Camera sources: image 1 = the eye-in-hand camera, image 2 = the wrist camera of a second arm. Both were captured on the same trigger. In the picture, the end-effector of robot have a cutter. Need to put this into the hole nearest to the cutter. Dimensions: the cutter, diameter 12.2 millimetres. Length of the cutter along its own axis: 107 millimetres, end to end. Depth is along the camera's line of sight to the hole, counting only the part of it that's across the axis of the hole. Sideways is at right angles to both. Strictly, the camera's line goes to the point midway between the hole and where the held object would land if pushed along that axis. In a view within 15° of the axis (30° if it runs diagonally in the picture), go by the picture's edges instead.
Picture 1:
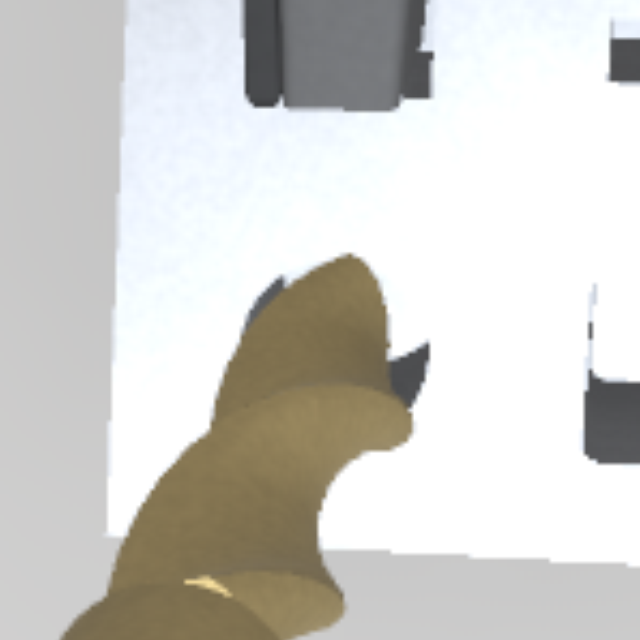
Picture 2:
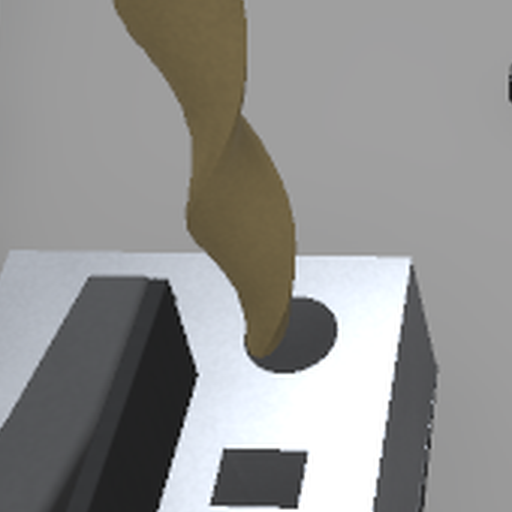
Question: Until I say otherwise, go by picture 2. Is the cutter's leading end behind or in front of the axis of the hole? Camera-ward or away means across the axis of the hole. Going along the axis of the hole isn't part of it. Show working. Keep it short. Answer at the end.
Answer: Picture 2: leading end at (268, 321), hole at (291, 334)
Picture 1: leading end at (347, 343), hole at (334, 353)
Let g be the gap along the axis, d the offset away from picture 2's camera, and s the offset to the right in picture 2
s ≈ -2.1 mm
In picture 2 it looks 2.7 mm out along the axis: 0.61 g + 0.79 d + 0.01 s = 2.7
In picture 1 it looks 0.5 mm across the axis (right is positive): 0.76 d - 0.65 s = 0.5
Solving: g = 5.9 mm, d = -1.1 mm
Answer: in front
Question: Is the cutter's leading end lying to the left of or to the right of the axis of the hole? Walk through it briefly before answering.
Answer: Leading end at (268, 321), hole at (291, 334)
Gap along the axis ≈ 5.9 mm
Pushed straight in, it lands at (278, 346)
Its miss has a component of 16.1 px to the left
Scale that way ≈ 7.64 px/mm
Offset = 16.1 / 7.64 = 2.1 mm
Answer: left
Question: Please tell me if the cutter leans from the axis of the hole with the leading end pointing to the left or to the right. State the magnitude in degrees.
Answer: 4 degrees left
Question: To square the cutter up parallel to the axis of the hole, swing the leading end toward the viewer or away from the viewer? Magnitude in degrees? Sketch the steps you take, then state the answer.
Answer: If it were straight, the cutter would be seen about 38° from end-on
It's seen about 42° from end-on
Its back end leans 42 - 38 = 4° away from the viewer, so its leading end points toward the viewer
Answer: 4 degrees away
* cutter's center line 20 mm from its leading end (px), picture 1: (301, 439)
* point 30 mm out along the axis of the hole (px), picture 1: (284, 459)
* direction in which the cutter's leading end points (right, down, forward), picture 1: [-0.02, -0.25, 0.97]
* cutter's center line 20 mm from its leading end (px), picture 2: (237, 210)
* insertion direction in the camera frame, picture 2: [0.03, 0.57, 0.82]
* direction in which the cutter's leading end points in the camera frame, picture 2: [-0.01, 0.64, 0.77]
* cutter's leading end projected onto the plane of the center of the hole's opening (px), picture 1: (356, 325)
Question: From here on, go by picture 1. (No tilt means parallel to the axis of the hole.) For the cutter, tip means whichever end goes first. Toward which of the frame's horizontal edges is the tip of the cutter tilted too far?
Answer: Toward the top edge
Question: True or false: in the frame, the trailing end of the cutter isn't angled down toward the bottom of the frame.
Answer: False
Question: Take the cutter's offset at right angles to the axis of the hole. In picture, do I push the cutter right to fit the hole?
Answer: No
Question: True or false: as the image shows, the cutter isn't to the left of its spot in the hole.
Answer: True
